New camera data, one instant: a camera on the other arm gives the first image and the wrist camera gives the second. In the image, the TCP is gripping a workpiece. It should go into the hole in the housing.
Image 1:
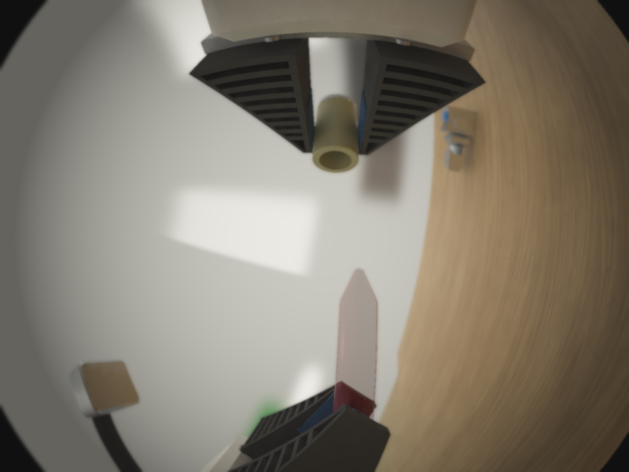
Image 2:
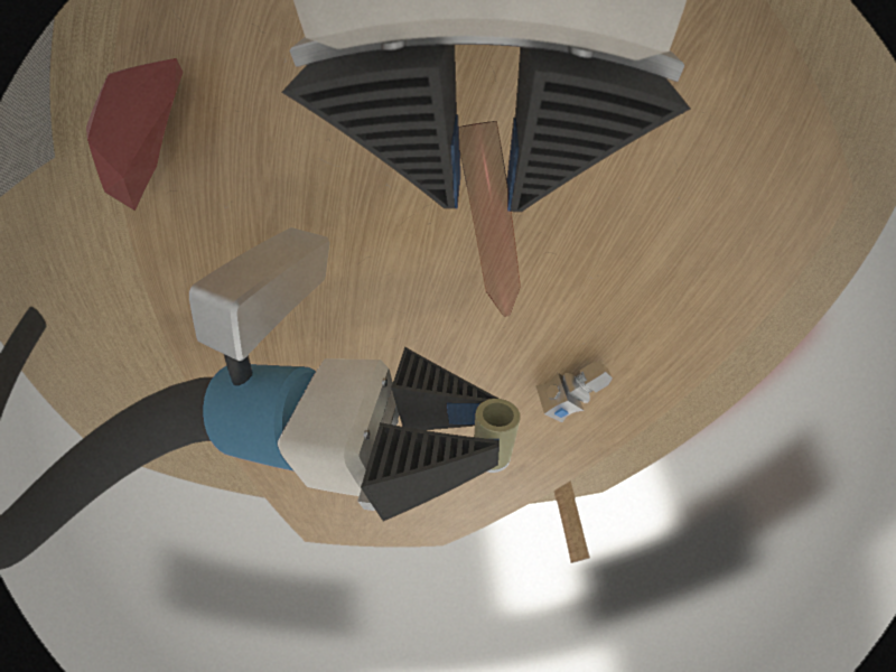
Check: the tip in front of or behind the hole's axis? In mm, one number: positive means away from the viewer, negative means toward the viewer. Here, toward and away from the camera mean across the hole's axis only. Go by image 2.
10

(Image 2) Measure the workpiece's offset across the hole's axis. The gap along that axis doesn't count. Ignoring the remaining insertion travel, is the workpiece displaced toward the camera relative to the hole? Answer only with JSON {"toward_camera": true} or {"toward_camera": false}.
{"toward_camera": false}

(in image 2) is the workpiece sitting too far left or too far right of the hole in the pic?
too far left

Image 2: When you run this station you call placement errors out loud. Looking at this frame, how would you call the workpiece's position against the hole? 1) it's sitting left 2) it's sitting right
1

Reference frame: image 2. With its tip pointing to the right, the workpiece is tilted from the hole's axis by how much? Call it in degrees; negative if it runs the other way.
11.4
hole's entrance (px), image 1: [335, 160]
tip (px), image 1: [358, 269]
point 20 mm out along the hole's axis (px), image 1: [334, 200]
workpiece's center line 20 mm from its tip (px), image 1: [358, 324]
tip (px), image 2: [506, 314]
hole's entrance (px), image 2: [498, 414]
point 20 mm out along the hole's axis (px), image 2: [502, 383]
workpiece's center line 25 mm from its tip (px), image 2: [498, 255]
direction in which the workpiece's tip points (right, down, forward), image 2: [0.19, 0.80, 0.58]
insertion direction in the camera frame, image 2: [-0.01, 0.81, 0.59]
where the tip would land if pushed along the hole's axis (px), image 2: [496, 398]
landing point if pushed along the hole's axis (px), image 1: [358, 160]
